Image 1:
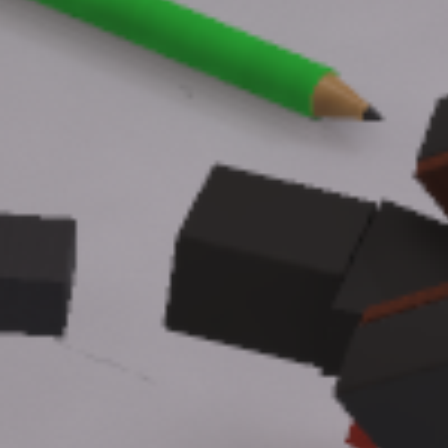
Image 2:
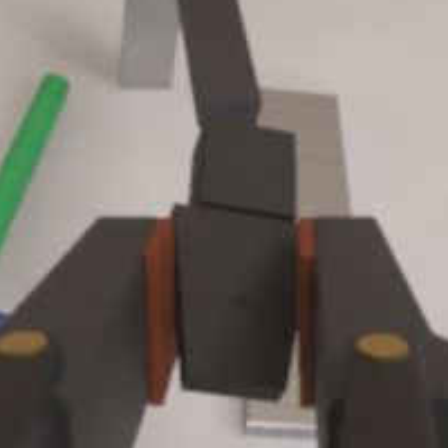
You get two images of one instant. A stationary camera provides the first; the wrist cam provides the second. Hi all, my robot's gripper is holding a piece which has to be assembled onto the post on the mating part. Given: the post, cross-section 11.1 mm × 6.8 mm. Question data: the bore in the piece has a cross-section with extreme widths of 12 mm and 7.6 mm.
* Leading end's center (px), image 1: (188, 245)
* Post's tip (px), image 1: (69, 278)
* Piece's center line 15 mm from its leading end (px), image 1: (333, 281)
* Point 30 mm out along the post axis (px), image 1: (369, 299)
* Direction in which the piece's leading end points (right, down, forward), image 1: [-0.97, -0.25, 0.09]
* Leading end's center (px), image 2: (243, 143)
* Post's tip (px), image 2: (229, 114)
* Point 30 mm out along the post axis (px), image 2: (256, 249)
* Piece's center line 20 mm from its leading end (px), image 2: (239, 244)
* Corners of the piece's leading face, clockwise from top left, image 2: (205, 114), (297, 131), (278, 170), (191, 155)
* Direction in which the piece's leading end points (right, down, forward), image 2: [0.03, -0.79, 0.61]
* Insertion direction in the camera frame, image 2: [-0.16, -0.75, 0.64]
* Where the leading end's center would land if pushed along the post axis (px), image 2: (232, 94)
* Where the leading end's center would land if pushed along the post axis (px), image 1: (70, 237)
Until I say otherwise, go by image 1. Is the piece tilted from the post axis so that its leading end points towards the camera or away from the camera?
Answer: Away
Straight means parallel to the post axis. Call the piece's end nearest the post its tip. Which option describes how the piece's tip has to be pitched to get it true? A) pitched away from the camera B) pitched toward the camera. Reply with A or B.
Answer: B
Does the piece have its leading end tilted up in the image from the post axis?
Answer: Yes
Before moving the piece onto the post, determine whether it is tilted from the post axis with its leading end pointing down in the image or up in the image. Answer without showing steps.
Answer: Up
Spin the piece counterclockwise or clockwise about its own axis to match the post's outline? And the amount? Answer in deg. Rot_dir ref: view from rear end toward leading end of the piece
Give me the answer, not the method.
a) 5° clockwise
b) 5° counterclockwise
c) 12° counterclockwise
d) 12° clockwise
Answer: b
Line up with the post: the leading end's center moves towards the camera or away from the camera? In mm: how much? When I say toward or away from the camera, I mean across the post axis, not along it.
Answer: 3.1 mm away
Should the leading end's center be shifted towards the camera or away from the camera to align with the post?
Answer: Away
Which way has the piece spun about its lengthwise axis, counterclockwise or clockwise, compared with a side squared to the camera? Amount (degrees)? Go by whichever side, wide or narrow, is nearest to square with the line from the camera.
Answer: 31° counterclockwise
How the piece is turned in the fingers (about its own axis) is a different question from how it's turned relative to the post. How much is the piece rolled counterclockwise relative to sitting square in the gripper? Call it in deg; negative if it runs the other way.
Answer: -17
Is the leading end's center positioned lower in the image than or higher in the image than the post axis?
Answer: Higher
